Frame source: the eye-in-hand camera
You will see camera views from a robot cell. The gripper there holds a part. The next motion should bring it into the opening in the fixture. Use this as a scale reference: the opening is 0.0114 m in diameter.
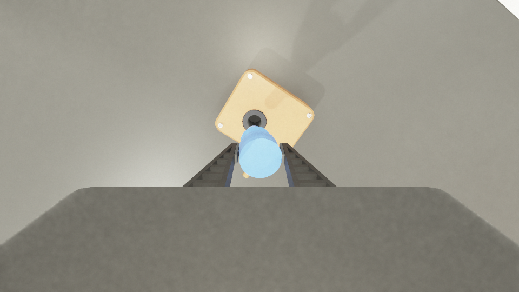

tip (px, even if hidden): (253, 132)
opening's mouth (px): (254, 122)
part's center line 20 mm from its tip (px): (256, 141)
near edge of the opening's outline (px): (255, 115)
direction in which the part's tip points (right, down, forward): [-0.10, -0.35, 0.93]
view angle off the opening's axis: 15 deg
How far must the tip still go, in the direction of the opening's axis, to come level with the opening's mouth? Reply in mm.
Unclear from this far: probably 4 to 25 mm. A closer look would help.
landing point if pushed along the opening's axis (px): (254, 124)
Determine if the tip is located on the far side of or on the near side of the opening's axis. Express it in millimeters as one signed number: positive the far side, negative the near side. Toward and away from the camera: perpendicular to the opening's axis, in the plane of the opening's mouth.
1.9
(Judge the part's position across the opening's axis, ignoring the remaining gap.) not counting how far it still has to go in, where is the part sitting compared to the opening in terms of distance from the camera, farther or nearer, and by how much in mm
farther, 1.9 mm
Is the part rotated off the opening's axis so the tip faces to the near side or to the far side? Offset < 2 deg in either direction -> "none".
none
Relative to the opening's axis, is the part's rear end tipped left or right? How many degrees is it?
right, 6 deg
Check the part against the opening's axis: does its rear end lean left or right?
right
